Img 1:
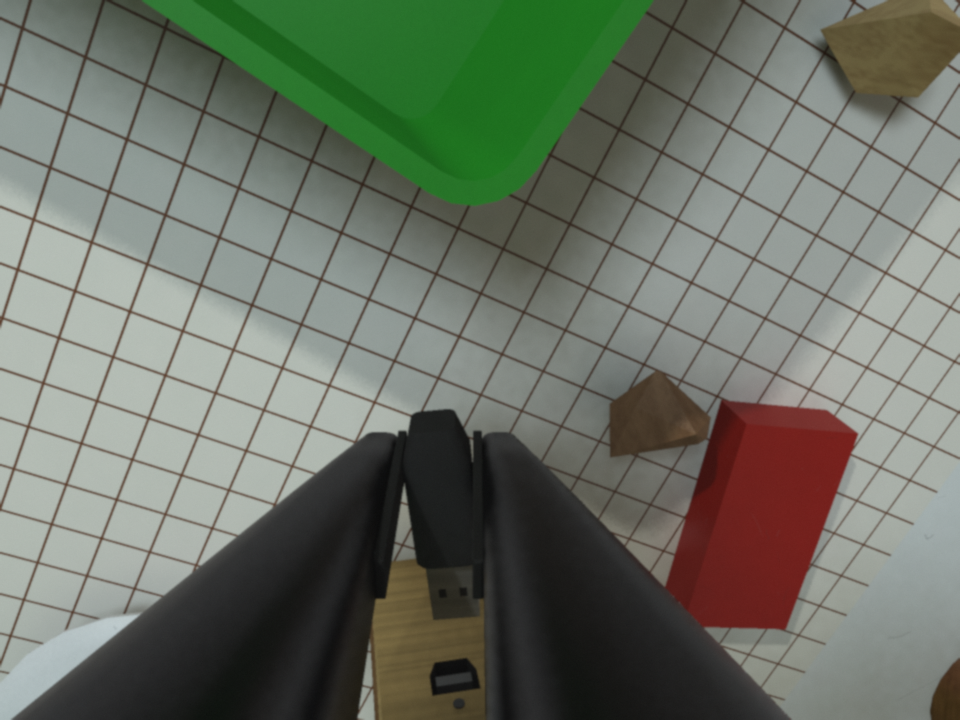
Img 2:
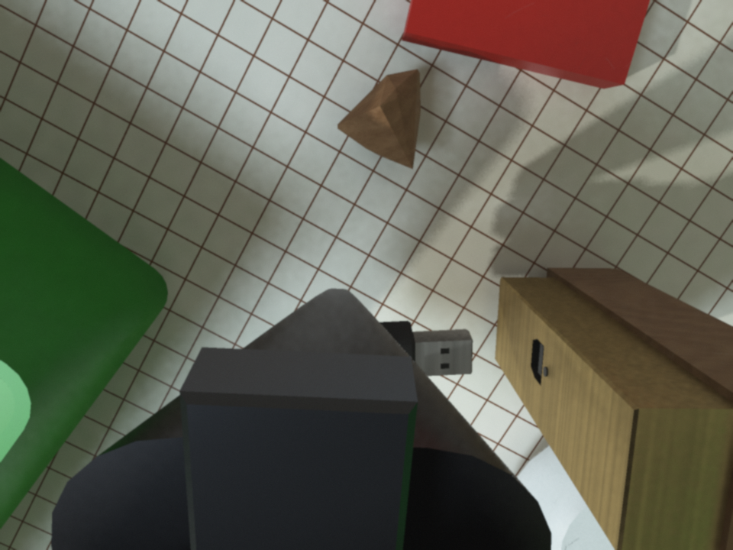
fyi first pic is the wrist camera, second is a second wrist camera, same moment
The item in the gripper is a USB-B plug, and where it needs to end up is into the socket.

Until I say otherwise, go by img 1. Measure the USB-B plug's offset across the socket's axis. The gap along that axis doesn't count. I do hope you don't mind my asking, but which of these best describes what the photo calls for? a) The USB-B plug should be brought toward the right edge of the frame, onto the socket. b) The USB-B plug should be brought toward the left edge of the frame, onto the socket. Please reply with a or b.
b
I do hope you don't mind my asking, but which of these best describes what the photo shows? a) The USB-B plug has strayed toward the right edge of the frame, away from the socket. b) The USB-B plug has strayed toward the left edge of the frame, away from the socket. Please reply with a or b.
a
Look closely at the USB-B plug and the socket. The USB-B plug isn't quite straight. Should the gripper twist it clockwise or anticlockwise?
anticlockwise
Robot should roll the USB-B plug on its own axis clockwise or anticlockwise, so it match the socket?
anticlockwise
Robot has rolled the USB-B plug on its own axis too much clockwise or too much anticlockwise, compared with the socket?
clockwise
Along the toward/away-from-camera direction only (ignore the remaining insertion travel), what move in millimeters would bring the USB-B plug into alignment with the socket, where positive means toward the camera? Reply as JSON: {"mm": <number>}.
{"mm": 2.1}
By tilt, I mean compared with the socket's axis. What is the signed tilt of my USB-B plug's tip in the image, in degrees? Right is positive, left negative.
3°
